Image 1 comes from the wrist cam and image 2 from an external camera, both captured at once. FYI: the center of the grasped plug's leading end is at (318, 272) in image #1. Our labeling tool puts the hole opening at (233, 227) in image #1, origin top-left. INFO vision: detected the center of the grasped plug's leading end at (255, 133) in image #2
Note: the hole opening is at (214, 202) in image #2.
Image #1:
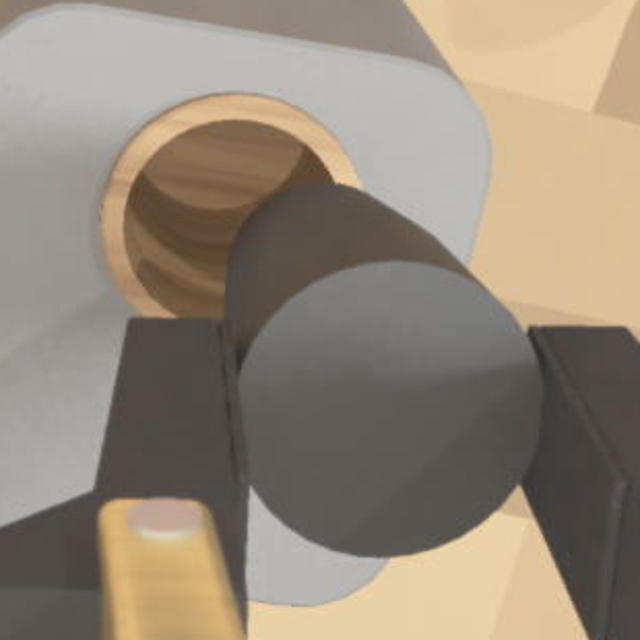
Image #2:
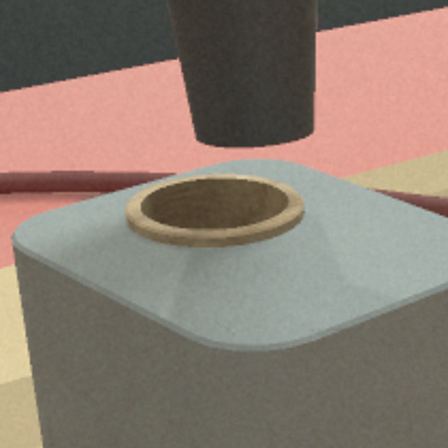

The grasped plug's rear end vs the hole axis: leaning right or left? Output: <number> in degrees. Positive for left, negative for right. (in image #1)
-2.7
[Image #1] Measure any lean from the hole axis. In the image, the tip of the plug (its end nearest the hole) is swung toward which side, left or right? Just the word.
left
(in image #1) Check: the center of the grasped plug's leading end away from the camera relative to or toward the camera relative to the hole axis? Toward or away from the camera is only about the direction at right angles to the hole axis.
Away
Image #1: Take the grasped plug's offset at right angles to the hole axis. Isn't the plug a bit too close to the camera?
No
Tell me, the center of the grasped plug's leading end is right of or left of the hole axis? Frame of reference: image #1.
Right
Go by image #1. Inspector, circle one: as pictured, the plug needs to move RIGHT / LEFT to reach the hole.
Left
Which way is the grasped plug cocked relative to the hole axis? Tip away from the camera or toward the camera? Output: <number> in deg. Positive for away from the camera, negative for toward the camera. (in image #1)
4.2
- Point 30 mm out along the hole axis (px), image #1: (247, 325)
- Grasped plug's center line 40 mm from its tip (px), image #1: (377, 391)
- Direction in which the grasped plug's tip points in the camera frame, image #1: [-0.03, -0.30, 0.95]
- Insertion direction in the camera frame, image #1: [0.00, -0.38, 0.92]
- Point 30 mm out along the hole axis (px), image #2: (200, 8)
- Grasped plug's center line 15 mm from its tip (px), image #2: (245, 35)
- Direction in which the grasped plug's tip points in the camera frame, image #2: [0.04, 0.88, 0.47]
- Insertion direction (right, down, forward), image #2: [0.00, 0.85, 0.53]
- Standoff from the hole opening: 9.5 mm
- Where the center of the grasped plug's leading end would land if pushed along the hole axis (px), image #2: (258, 190)
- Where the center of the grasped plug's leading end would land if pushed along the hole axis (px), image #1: (310, 244)
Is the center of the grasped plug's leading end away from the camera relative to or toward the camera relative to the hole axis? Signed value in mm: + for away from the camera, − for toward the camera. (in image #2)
4.8
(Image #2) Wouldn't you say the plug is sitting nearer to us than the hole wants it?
No
